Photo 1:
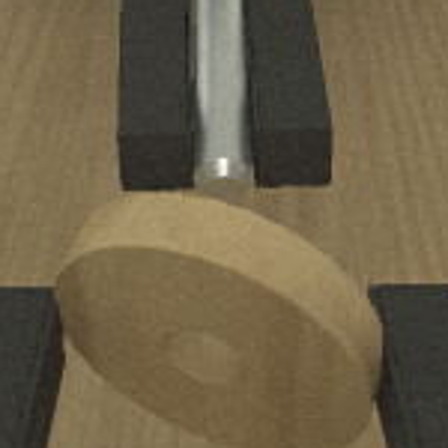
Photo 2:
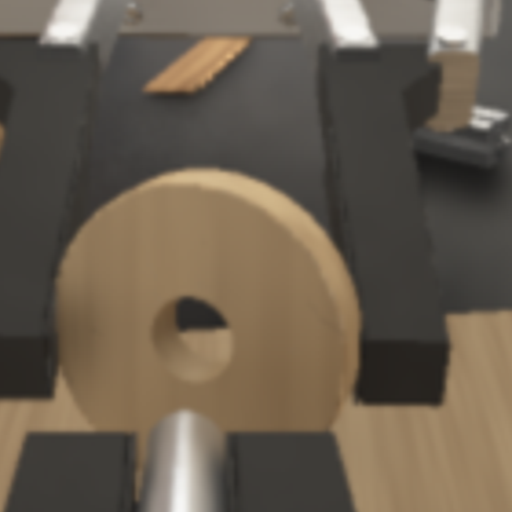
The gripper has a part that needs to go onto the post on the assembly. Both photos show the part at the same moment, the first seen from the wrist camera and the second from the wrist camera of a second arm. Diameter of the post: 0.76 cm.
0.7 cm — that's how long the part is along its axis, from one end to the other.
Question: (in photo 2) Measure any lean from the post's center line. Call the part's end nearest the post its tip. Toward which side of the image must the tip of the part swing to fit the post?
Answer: Right
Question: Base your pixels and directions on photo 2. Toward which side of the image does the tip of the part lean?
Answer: Left
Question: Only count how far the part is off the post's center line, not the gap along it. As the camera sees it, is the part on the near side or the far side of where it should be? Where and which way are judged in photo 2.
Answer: the near side
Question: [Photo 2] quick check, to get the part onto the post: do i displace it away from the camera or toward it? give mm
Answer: away from the camera, 3.2 mm
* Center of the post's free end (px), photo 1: (223, 188)
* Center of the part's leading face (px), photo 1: (225, 301)
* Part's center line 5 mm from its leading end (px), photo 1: (210, 342)
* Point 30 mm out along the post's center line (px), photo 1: (229, 430)
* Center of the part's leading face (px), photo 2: (191, 339)
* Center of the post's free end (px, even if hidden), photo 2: (186, 443)
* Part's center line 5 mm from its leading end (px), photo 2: (207, 324)
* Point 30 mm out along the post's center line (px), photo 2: (192, 326)
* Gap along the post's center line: 17.8 mm
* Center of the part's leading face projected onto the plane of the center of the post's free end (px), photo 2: (187, 410)
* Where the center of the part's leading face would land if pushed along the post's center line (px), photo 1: (222, 171)
